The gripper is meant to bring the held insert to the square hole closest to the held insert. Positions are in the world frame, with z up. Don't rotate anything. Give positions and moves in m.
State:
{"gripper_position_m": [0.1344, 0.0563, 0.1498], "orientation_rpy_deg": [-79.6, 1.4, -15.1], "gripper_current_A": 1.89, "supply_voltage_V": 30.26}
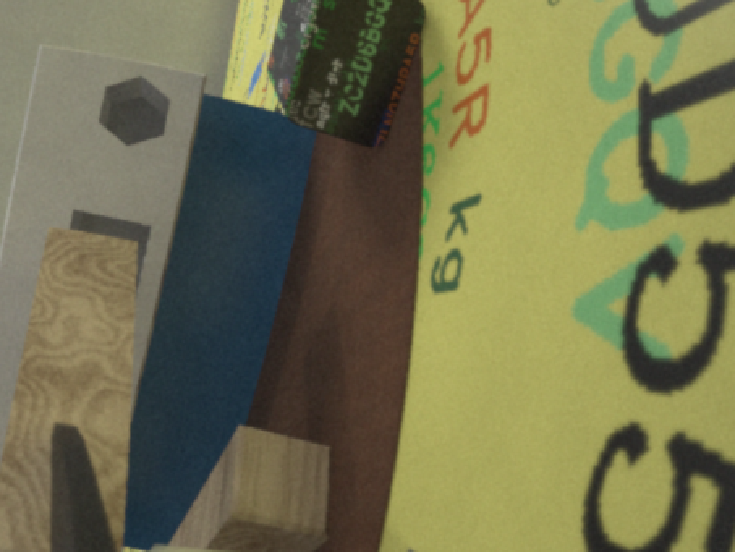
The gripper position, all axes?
[0.1344, 0.0563, 0.1498]

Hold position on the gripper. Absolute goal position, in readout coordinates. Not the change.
[0.1344, 0.0563, 0.1498]
